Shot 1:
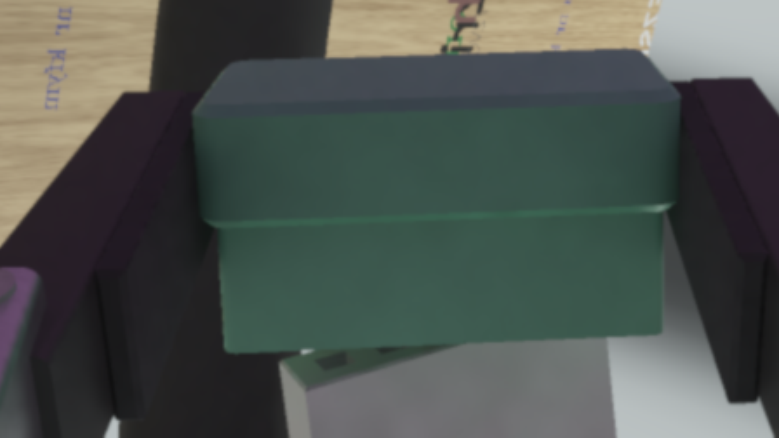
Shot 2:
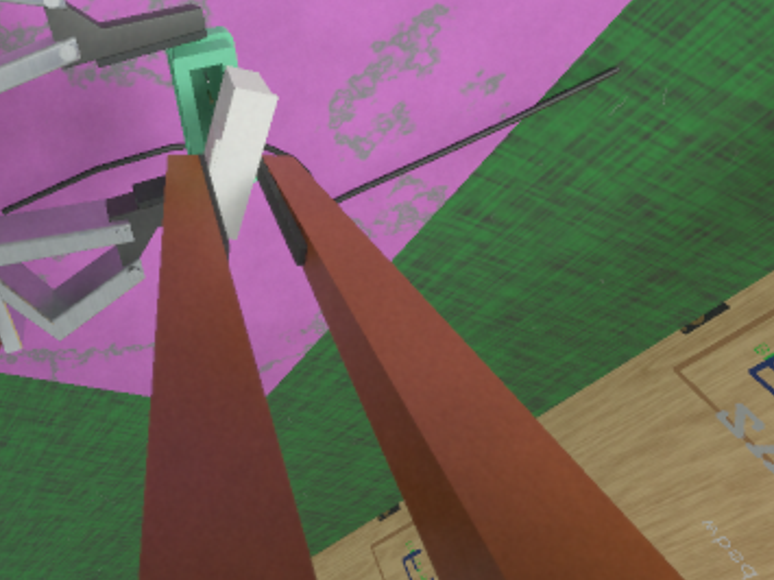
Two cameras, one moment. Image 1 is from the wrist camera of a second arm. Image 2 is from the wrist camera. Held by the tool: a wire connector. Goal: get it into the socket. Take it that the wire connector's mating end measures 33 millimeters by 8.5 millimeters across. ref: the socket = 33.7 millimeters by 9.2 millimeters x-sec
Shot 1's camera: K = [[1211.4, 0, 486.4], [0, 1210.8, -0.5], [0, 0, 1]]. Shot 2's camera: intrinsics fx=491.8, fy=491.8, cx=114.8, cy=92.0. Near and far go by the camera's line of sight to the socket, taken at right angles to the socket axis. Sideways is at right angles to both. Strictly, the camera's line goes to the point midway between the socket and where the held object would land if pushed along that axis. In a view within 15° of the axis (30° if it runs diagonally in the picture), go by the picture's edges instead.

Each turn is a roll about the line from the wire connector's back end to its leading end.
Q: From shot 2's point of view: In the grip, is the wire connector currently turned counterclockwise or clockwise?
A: clockwise
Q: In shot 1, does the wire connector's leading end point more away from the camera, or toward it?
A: toward
